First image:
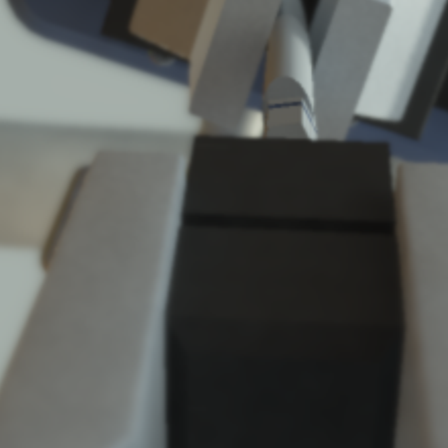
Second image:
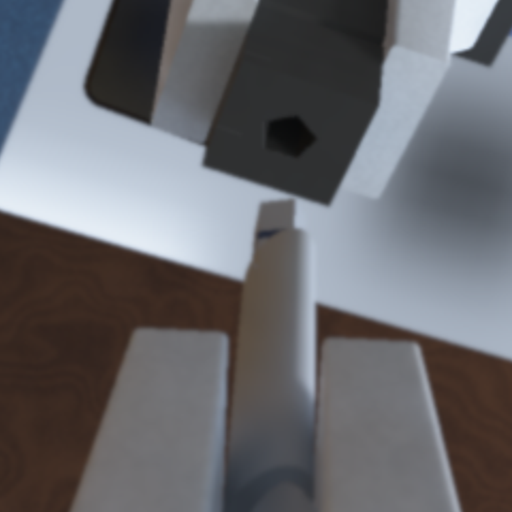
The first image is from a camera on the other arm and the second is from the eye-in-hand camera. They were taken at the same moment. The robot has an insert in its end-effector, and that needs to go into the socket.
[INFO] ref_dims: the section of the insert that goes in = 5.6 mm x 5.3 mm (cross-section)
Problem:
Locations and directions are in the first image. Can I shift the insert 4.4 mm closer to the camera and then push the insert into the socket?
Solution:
Not yet. Swing the insert's rear end 15 deg closer to the camera, pivoting on its leading end. Twist it 9 deg counterclockwise, as seen from its rear end. Then make that move, and slide it straight in.
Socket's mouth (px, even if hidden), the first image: [288, 220]
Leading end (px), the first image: [287, 147]
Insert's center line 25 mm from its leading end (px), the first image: [288, 85]
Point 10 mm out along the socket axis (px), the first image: [290, 155]
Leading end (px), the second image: [280, 220]
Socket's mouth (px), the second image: [287, 136]
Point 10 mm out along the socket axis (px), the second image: [278, 196]
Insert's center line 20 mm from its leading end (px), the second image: [275, 328]
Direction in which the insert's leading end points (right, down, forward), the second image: [0.07, -0.49, 0.87]
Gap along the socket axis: 18.4 mm
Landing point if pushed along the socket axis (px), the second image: [298, 106]
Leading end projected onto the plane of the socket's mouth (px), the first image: [282, 264]
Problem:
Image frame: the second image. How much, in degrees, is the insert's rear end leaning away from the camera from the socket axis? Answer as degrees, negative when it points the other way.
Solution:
-15
